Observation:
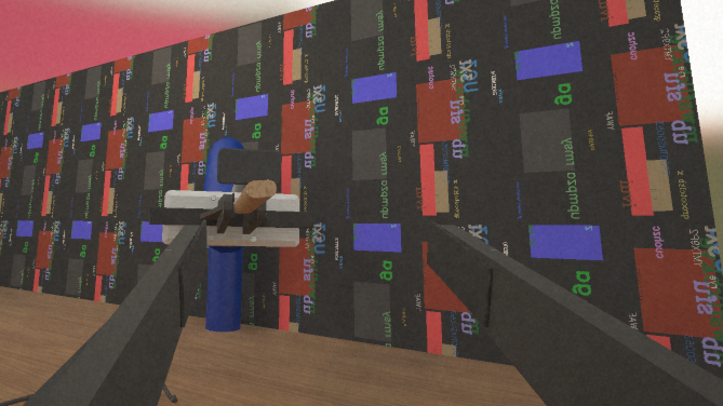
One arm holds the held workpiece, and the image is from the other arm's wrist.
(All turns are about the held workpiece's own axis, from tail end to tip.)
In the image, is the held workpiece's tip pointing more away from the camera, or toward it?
toward

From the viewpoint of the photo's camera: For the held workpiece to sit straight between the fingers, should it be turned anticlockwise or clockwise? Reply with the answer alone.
clockwise

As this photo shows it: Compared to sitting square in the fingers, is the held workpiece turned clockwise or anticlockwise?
anticlockwise

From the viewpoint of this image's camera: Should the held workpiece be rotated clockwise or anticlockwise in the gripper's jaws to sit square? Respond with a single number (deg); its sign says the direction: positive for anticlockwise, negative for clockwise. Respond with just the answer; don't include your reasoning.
-5.7
